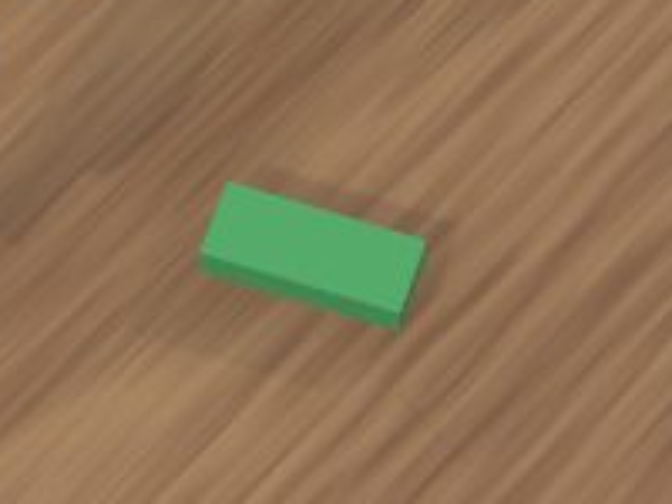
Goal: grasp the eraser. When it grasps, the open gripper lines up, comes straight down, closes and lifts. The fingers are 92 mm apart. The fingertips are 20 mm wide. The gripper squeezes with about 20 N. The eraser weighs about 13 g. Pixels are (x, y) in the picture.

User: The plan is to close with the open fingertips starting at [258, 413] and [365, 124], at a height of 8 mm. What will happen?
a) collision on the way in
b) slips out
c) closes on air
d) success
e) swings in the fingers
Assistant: d
